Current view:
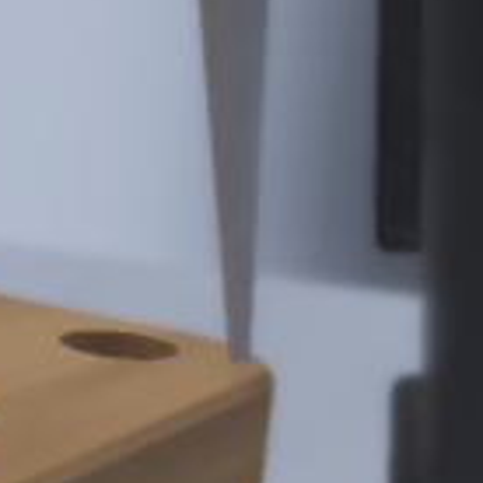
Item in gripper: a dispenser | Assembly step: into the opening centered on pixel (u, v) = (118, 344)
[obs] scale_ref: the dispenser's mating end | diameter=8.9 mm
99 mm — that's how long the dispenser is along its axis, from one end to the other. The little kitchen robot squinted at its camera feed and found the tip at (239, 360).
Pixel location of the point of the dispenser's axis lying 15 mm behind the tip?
(236, 173)
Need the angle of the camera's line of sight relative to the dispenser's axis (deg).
79
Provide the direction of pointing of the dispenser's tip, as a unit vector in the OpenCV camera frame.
[0.02, 0.97, 0.26]
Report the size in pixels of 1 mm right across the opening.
11.9
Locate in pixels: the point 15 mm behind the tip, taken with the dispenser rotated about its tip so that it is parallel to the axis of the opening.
(261, 175)
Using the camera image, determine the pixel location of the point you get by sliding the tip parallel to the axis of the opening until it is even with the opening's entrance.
(237, 378)
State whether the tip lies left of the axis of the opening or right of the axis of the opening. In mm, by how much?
10.0 mm right
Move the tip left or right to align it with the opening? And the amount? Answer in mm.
10.0 mm left
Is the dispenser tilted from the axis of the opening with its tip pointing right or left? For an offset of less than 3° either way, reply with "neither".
right
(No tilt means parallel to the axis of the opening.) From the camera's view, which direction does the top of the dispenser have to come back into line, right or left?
Right
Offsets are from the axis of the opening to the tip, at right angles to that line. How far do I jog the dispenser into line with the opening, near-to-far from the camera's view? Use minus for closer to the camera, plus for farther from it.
+7.5 mm
